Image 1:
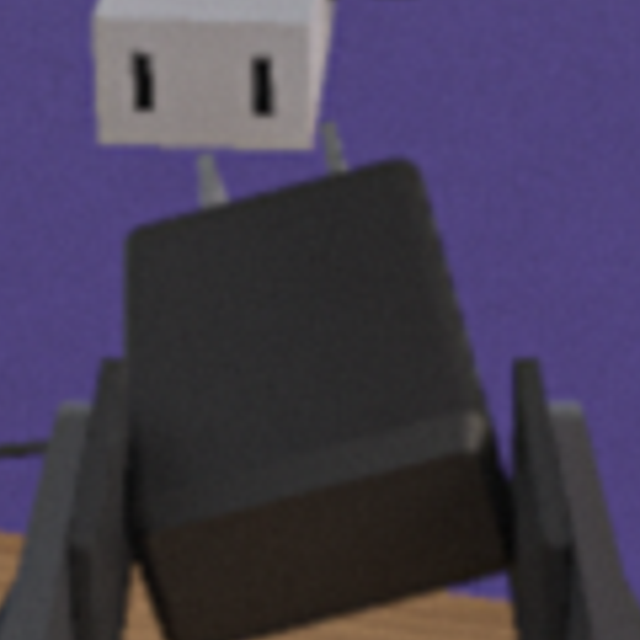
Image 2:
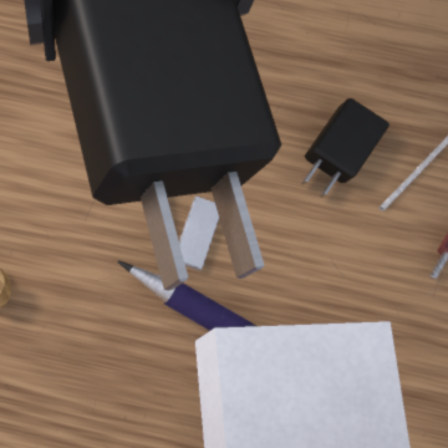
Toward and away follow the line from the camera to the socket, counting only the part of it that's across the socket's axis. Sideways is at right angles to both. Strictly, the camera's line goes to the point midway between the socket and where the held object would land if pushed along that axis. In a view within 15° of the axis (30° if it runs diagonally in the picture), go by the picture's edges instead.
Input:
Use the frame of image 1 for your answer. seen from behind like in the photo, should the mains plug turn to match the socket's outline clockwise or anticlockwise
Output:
clockwise
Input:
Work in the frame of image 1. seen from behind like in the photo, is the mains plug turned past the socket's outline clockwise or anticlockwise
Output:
anticlockwise
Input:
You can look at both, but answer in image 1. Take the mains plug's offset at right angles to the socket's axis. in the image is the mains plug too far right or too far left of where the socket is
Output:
too far right
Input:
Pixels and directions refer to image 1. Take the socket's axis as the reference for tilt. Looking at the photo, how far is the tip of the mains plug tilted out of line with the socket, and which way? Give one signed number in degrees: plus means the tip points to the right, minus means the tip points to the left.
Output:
-9°
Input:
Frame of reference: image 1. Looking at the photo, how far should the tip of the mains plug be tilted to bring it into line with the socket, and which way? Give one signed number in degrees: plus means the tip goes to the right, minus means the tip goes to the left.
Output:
9°
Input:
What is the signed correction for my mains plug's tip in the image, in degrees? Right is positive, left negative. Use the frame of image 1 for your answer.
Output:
9°
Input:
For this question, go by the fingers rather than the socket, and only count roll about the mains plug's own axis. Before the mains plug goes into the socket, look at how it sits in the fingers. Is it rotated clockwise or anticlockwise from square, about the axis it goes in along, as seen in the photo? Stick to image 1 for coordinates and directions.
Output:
It's rotated anticlockwise from square.
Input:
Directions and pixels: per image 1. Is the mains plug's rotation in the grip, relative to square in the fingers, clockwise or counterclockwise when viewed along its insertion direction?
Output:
Counterclockwise
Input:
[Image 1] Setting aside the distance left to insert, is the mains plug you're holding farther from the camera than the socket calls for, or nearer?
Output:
Farther
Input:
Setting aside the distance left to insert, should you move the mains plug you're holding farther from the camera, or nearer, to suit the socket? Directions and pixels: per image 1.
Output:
Nearer
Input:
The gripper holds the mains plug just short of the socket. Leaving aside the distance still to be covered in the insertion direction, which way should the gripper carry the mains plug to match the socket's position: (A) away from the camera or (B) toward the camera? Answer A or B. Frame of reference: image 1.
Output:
B
